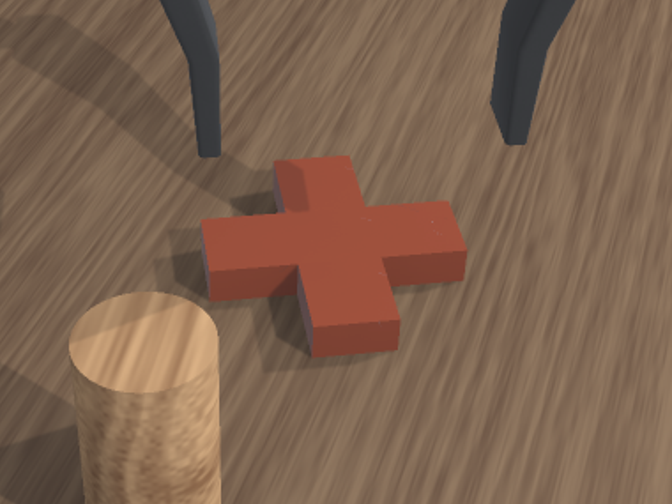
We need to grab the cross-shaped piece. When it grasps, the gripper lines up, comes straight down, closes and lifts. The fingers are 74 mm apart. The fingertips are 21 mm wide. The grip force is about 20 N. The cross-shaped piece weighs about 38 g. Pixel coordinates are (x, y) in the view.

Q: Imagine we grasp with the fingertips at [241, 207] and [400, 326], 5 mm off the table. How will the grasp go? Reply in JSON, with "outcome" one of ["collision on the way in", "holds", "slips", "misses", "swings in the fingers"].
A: {"outcome": "collision on the way in"}
